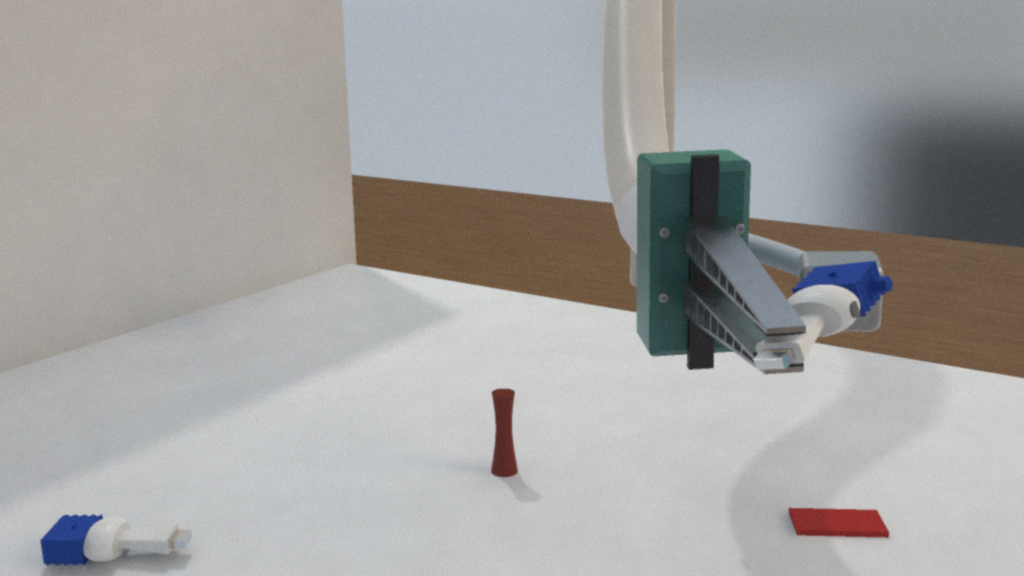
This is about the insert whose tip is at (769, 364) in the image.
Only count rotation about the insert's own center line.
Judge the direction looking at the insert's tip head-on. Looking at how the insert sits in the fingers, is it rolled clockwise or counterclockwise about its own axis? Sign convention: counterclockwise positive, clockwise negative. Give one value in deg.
15.7
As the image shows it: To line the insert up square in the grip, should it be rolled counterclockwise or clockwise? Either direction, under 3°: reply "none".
Clockwise
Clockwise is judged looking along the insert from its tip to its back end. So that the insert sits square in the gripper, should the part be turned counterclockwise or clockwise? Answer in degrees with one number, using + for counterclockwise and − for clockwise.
-15.7
